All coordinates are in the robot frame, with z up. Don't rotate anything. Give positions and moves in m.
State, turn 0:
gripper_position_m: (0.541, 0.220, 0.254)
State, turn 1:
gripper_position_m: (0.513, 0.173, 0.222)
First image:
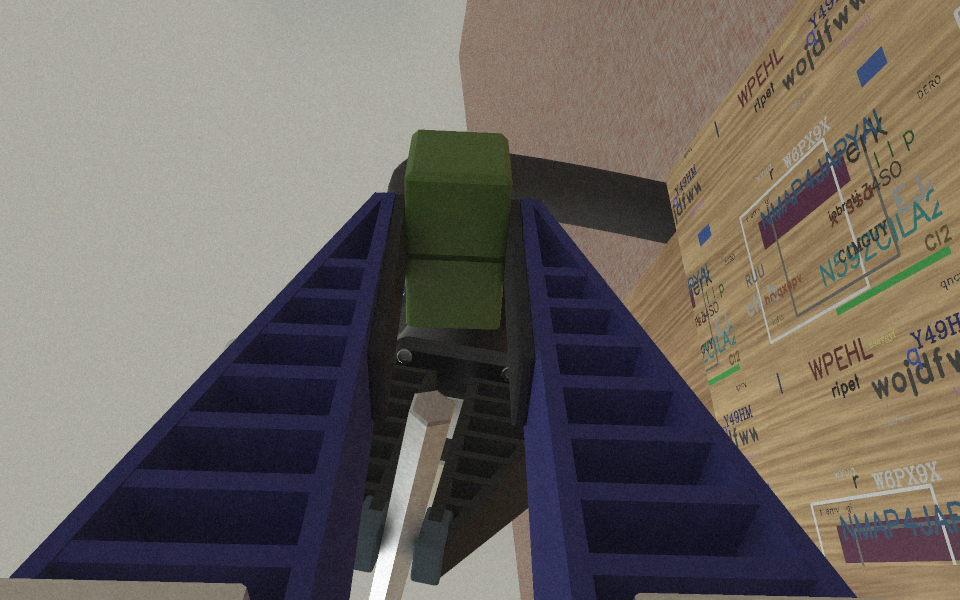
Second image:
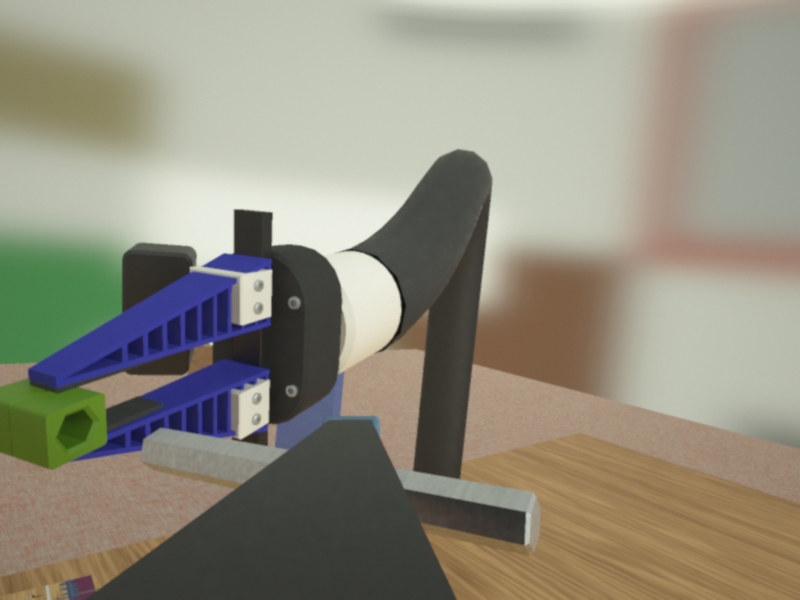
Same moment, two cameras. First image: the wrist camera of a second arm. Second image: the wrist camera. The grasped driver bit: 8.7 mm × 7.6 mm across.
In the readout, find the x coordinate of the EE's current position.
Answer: 0.513

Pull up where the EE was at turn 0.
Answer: (0.541, 0.220, 0.254)
